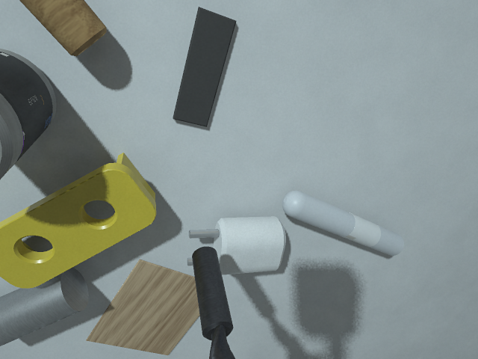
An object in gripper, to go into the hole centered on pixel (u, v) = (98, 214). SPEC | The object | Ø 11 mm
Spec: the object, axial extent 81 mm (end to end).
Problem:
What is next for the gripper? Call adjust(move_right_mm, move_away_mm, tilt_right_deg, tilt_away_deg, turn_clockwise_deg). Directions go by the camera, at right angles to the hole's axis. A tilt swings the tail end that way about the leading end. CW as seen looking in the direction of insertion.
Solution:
adjust(-45.0, -8.3, 0, -7, 0)
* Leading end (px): (204,253)
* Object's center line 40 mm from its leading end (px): (220,343)
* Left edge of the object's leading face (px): (194,254)
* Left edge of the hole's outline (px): (81,215)
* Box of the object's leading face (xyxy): [194, 246, 214, 260]
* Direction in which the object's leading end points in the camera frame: [-0.22, -0.57, 0.79]
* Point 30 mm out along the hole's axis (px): (85,261)
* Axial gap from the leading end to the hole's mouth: 20 mm
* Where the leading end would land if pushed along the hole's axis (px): (198,226)
